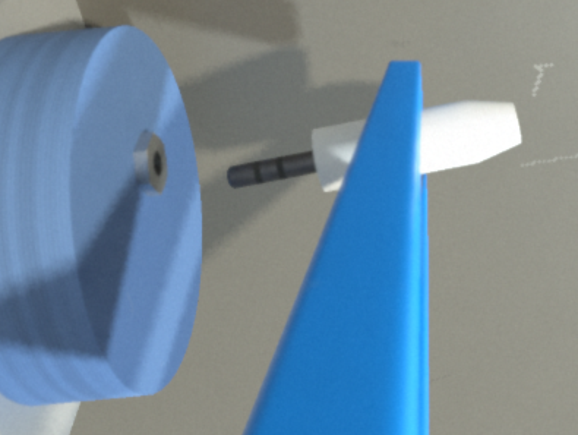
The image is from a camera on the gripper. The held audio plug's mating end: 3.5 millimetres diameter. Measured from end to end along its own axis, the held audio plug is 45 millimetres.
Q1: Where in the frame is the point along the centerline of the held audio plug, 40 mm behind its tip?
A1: (486, 128)
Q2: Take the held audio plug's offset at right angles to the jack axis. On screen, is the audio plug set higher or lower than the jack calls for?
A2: lower
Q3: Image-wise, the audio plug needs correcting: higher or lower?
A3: Higher
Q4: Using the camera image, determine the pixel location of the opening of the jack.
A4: (157, 163)
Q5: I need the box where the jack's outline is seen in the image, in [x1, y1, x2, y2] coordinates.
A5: [152, 150, 161, 176]
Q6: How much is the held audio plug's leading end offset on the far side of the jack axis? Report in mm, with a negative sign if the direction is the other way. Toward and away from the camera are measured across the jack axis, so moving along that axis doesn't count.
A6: 1.5
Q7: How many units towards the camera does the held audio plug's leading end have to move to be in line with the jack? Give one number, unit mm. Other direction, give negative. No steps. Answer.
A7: 1.5
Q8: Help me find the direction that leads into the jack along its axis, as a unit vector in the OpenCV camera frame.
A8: [-1.00, 0.09, -0.01]
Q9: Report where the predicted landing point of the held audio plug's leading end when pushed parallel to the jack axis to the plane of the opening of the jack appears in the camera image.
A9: (162, 184)
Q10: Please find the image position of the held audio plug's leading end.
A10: (229, 178)
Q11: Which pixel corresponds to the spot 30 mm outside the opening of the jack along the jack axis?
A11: (355, 145)
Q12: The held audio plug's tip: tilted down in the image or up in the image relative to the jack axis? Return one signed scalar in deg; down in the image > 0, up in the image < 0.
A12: 5.7
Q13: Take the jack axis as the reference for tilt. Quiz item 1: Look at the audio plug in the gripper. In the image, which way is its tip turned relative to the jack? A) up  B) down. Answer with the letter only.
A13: B
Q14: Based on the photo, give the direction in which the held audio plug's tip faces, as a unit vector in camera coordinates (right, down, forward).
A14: [-0.98, 0.19, -0.03]
